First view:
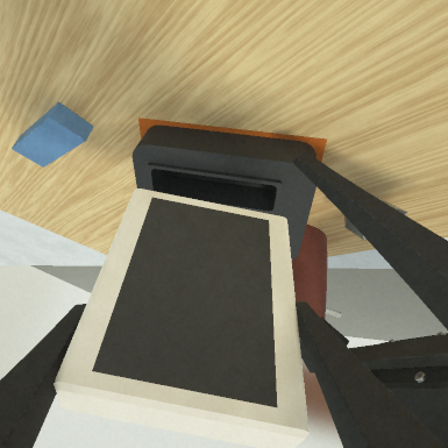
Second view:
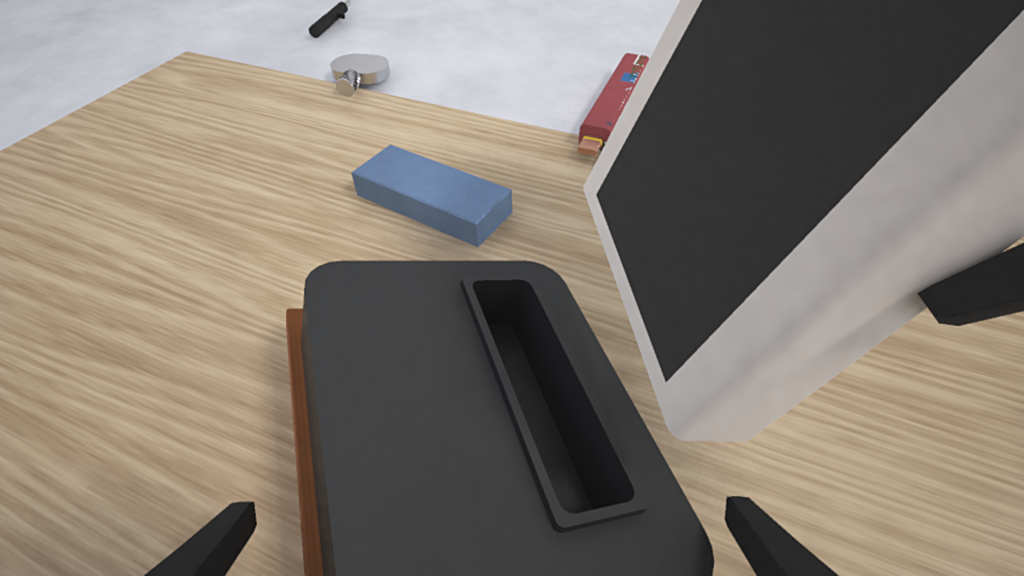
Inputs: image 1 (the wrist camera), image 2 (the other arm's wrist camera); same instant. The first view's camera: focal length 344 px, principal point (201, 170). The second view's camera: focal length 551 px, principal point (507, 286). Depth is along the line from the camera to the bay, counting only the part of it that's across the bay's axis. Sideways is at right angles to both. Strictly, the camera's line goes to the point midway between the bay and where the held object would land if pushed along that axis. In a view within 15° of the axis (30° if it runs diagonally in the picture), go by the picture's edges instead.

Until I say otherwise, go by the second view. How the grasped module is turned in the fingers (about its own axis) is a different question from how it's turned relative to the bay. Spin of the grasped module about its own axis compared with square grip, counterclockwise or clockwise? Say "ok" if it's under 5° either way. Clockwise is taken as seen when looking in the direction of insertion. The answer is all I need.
Clockwise
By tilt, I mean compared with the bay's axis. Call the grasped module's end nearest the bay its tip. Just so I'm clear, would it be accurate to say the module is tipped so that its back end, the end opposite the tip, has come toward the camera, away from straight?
Yes
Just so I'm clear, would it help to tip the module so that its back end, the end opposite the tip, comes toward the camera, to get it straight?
No
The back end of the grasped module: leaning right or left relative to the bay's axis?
Right
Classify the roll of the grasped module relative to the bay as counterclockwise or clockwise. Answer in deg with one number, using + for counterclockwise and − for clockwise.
-9
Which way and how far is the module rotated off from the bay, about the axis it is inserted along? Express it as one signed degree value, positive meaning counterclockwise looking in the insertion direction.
-9°
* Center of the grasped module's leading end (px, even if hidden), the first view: (208, 214)
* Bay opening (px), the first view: (211, 189)
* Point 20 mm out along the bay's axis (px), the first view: (203, 216)
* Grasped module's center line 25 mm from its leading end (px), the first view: (201, 261)
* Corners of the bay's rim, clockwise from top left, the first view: (150, 168), (277, 186), (273, 211), (153, 193)
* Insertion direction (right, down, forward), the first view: [0.23, -0.60, 0.77]
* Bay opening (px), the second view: (543, 374)
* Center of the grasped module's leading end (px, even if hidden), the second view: (651, 295)
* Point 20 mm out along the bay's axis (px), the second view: (572, 316)
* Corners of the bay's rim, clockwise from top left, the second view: (469, 280), (528, 279), (639, 499), (564, 516)
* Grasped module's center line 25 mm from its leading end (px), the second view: (720, 204)
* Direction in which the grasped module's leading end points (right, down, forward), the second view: [-0.30, 0.65, 0.70]
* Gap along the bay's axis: 30 mm
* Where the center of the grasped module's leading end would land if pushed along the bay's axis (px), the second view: (595, 385)
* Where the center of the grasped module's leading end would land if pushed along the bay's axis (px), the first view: (221, 172)
